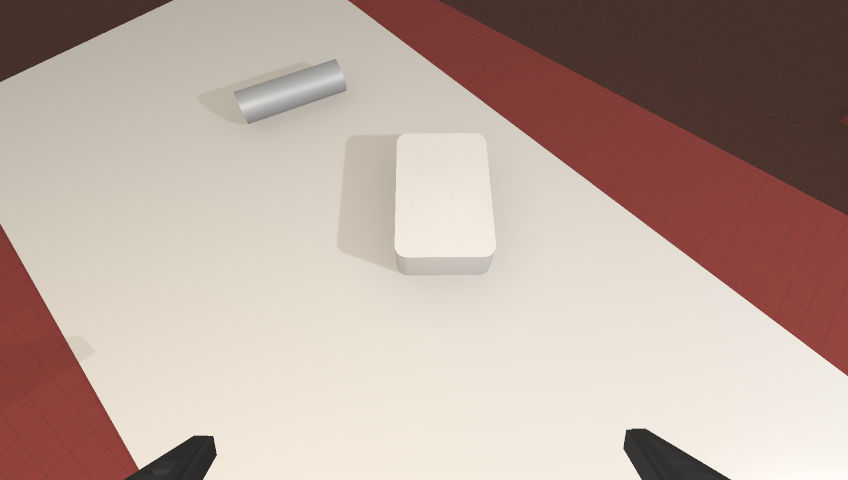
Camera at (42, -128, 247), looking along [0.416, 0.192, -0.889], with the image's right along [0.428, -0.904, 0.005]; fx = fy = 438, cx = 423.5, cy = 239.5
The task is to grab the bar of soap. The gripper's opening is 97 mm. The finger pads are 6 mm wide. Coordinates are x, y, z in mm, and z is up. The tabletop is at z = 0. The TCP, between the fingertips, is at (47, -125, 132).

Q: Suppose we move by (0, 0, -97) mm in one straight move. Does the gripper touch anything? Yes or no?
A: No
